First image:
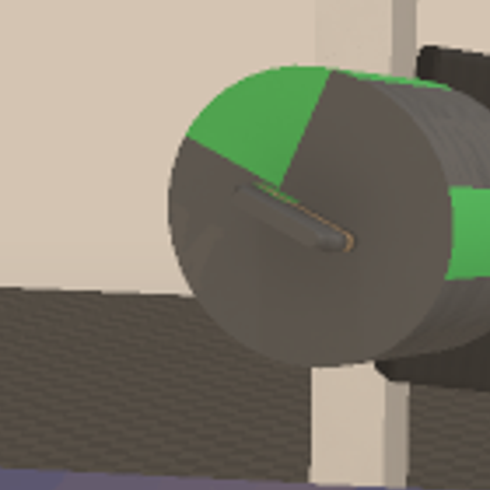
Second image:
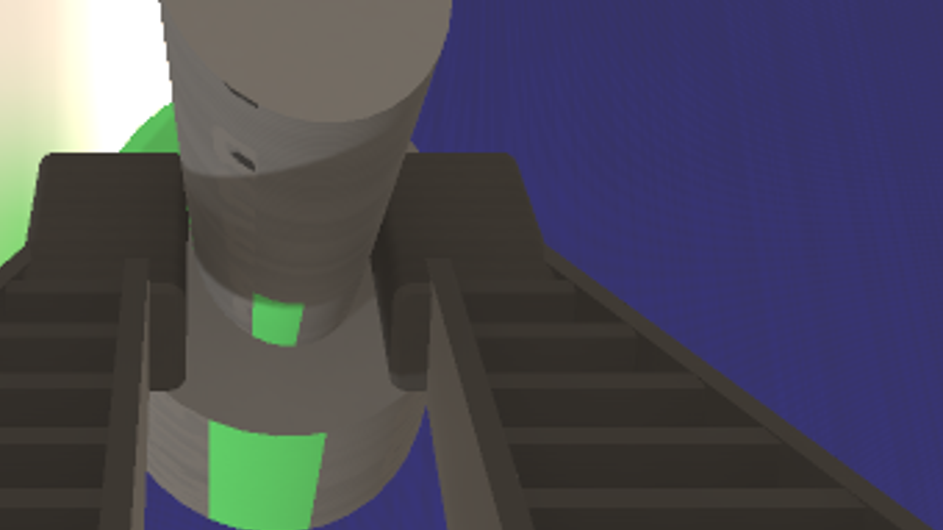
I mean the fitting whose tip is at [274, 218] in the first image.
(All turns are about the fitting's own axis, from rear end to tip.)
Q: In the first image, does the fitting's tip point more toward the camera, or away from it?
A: Toward

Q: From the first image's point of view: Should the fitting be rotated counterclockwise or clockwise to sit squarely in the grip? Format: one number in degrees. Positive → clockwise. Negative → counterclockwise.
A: -18
